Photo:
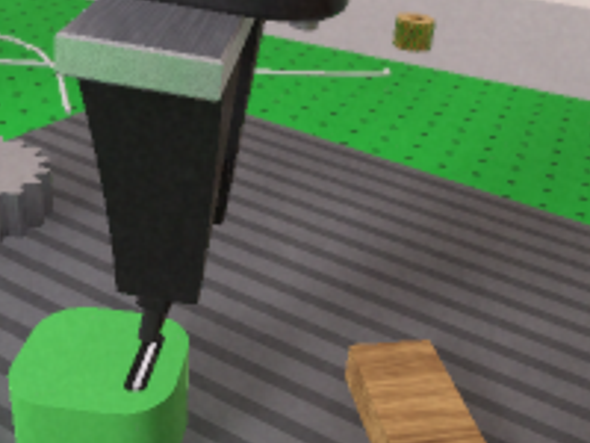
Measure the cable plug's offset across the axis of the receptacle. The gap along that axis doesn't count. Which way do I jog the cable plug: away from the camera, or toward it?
toward
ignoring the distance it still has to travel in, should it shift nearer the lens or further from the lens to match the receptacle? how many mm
nearer the lens, 4.0 mm
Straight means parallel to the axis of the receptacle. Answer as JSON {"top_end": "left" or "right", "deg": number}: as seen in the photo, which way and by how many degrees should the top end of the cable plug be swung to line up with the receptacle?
{"top_end": "left", "deg": 10}
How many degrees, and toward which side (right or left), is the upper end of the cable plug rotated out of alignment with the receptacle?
10° to the right
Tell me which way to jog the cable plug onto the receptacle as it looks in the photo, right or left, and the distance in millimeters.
Left, 2.6 millimeters
